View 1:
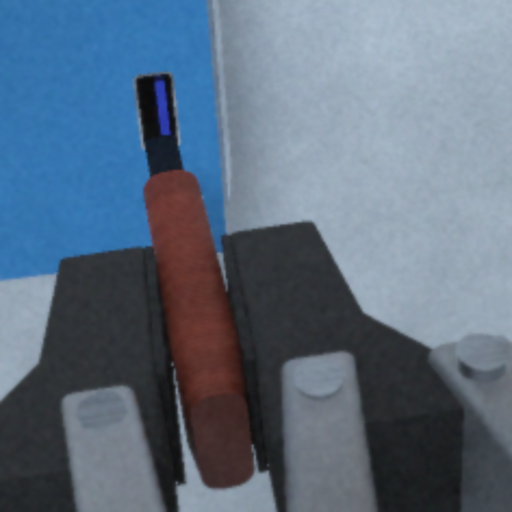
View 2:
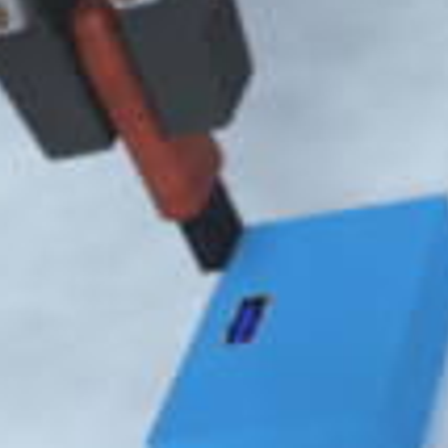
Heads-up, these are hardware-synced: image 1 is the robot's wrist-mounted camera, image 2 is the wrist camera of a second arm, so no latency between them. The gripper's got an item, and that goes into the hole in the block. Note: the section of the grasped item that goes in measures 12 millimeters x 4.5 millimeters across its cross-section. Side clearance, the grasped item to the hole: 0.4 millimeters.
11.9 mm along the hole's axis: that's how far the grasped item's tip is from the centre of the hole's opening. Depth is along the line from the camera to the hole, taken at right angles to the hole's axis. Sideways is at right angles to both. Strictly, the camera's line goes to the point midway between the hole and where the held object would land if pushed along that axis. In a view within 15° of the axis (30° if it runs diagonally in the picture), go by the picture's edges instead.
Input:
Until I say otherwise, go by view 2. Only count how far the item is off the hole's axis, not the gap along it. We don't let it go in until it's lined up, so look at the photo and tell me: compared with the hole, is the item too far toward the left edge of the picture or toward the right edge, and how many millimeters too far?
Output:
Toward the right edge, 1 mm
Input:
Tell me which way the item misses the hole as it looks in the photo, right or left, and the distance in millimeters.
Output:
Right, 1 millimeter
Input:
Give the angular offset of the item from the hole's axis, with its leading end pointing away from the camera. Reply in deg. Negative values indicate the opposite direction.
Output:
-3
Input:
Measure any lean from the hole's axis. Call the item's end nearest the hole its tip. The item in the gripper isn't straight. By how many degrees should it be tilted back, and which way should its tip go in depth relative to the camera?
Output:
3°, tip away from the camera
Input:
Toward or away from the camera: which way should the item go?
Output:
Toward the camera
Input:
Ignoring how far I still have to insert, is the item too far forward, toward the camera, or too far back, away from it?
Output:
It's too far back.
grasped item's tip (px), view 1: [165, 171]
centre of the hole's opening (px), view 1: [157, 112]
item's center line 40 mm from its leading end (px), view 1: [211, 388]
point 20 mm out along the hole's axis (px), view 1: [167, 190]
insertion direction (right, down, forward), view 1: [-0.09, -0.51, 0.86]
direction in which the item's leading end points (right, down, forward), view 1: [-0.14, -0.52, 0.84]
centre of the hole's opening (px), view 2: [246, 320]
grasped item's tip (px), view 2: [224, 251]
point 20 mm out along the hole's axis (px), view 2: [201, 220]
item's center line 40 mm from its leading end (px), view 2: [119, 35]
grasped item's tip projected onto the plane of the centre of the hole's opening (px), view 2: [250, 310]
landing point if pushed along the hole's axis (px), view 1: [159, 126]
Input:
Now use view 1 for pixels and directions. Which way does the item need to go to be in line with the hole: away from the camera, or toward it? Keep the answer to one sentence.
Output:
It needs to go toward the camera.
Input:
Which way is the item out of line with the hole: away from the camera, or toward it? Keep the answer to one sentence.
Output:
It is out of line away from the camera.
